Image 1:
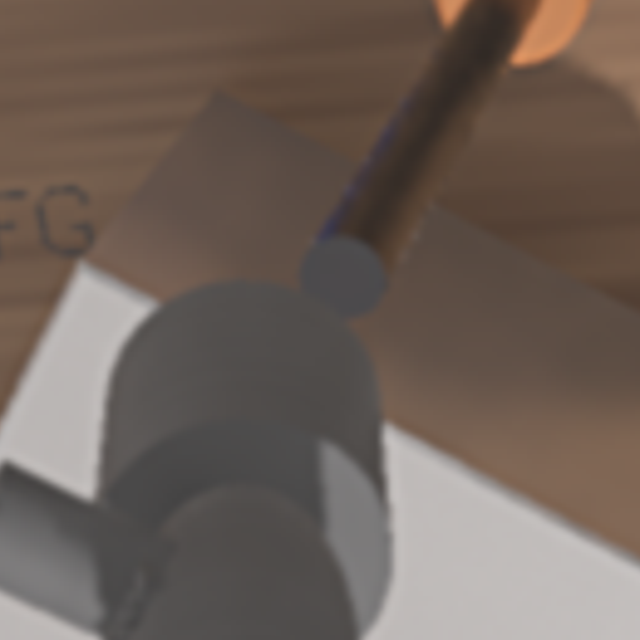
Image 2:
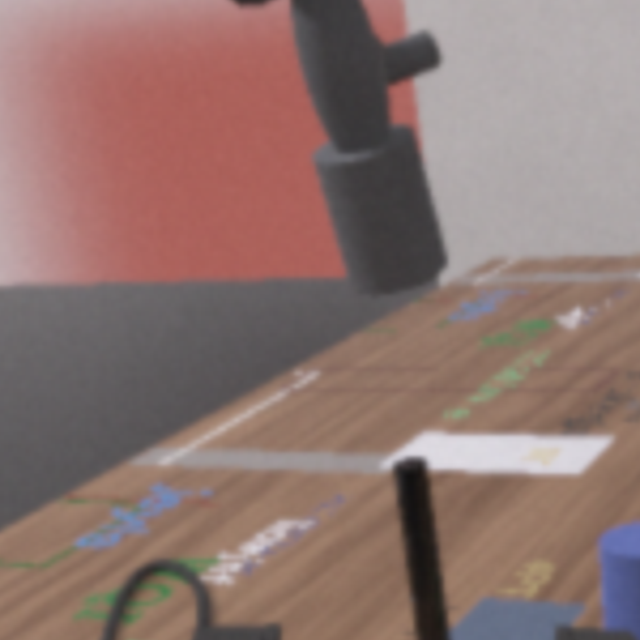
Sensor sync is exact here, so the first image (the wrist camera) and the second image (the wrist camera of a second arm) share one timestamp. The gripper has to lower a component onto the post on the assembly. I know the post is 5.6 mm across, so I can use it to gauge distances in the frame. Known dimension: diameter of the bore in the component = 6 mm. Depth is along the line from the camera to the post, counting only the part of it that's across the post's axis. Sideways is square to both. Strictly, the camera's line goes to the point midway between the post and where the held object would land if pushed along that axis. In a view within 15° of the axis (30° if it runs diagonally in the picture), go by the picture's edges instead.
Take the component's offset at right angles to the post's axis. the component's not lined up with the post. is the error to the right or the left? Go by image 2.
to the right
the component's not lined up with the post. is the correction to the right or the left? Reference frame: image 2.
to the left
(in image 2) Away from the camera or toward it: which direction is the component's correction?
Away from the camera.
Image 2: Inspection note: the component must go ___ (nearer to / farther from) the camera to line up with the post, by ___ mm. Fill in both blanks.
Farther from, 2.2 mm
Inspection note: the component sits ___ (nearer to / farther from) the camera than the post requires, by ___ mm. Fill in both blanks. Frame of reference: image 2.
Nearer to, 2.2 mm
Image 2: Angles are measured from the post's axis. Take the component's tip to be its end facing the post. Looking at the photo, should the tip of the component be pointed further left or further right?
It should be pointed further left.
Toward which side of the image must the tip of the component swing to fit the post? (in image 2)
Left
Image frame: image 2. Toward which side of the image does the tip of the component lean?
Right
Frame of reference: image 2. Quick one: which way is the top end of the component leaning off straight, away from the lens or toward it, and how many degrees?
Toward the lens, 10°
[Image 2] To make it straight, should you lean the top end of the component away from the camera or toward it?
away
